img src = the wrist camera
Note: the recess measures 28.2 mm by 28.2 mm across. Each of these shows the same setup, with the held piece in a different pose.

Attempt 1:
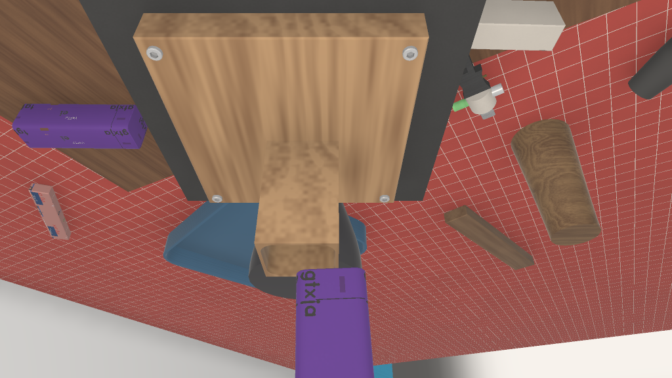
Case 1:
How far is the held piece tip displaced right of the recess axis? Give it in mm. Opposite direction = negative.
12.0
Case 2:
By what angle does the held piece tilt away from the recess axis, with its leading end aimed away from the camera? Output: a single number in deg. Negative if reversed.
-1
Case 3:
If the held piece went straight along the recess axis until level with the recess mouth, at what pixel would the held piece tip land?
(331, 249)
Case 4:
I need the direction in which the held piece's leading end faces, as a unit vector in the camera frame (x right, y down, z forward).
[-0.04, -0.83, 0.55]
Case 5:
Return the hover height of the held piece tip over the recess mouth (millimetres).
12.1 mm

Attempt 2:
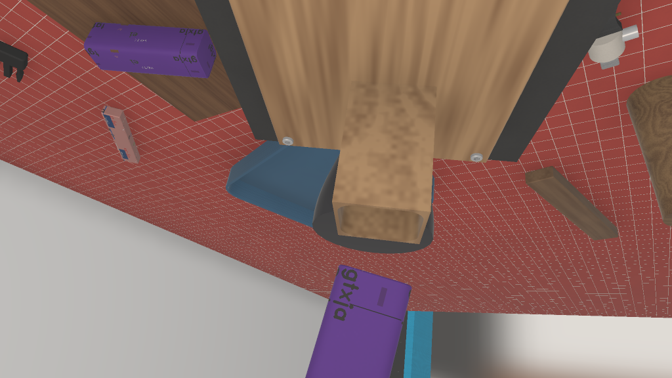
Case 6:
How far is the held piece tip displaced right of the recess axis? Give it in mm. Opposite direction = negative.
0.1
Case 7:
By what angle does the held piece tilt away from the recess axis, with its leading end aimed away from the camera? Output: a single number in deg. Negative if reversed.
-9
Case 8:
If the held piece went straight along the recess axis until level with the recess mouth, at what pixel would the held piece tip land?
(379, 226)
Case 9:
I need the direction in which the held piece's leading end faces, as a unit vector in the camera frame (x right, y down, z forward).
[0.29, -0.92, 0.26]
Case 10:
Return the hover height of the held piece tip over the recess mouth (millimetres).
18.1 mm
